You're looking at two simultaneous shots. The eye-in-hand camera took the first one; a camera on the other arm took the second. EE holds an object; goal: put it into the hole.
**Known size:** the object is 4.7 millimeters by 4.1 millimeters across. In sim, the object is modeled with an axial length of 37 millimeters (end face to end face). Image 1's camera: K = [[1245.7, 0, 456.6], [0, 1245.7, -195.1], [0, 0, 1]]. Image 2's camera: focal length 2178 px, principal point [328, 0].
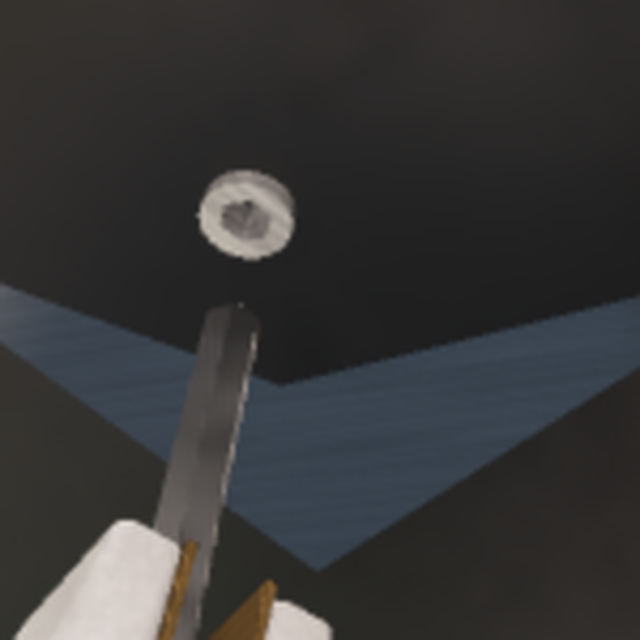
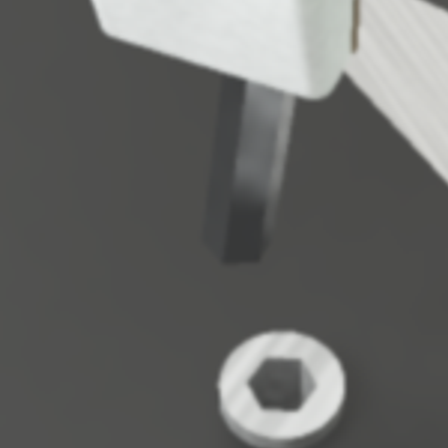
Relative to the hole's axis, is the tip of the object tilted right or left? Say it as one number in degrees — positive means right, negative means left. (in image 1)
-4

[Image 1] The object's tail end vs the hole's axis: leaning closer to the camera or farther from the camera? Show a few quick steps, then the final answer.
Tip at [233, 319]
10 mm back along its center line: [207, 435]
If it were straight, that would be at [201, 424]
The difference has a component of 9.7 px farther from the camera
At about 9.48 px/mm, that's 9.7 / 9.48 = 1.0 mm
Its tail end leans asin(1.0 / 10) = 6° that way, so its tip points closer to the camera
Answer: farther

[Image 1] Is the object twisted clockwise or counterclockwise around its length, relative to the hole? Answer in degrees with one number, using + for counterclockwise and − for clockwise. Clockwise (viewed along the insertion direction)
10

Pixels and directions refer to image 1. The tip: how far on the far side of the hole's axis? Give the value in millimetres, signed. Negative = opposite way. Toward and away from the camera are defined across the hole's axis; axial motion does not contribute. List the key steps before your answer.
Image 1: tip at [233, 319], hole at [245, 221]
Image 2: tip at [236, 242], hole at [281, 384]
Let g be the gap along the axis, d the offset away from image 1's camera, and s the offset to the right in image 1
s ≈ 1.6 mm
In image 1 it looks 7.4 mm out along the axis: 0.69 g + 0.72 d - 0.01 s = 7.4
In image 2 it looks -3.0 mm across the axis (right is positive): 0.99 d + 0.11 s = -3.0
Solving: g = 14.1 mm, d = -3.2 mm
Answer: -3.2

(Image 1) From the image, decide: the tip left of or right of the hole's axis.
right

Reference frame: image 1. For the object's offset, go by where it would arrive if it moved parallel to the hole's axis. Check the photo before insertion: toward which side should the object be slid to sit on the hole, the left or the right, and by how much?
The left, 1.6 mm
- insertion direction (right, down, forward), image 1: [0.08, -0.40, 0.92]
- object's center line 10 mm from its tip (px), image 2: [251, 140]
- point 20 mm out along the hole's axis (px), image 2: [281, 210]
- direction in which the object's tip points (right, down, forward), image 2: [-0.12, 0.72, 0.68]
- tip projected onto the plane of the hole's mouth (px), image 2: [240, 360]
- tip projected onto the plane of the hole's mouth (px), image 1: [270, 200]
